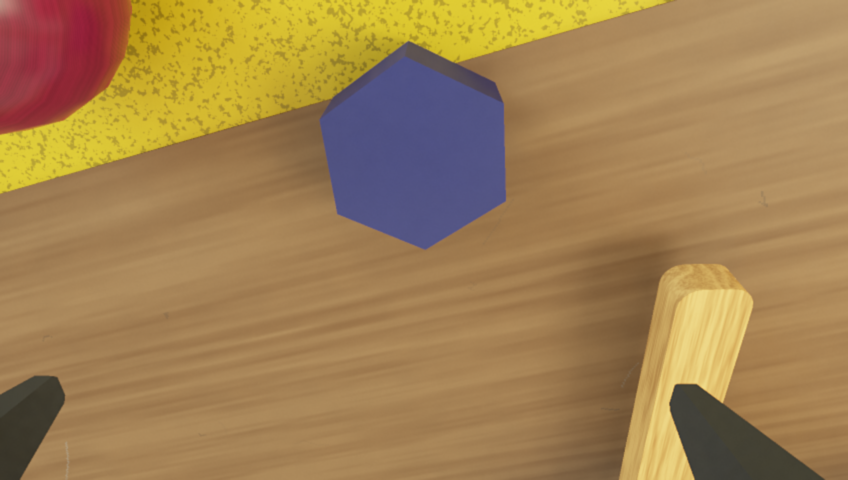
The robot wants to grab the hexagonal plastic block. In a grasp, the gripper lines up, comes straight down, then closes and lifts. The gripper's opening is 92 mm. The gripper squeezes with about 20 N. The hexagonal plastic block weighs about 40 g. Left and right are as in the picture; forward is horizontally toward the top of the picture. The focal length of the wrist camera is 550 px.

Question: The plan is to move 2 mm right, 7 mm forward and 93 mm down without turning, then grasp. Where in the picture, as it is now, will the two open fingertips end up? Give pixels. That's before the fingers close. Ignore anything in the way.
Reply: [249, 141] and [563, 143]

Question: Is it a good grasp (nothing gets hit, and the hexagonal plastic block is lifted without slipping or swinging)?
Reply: Yes.
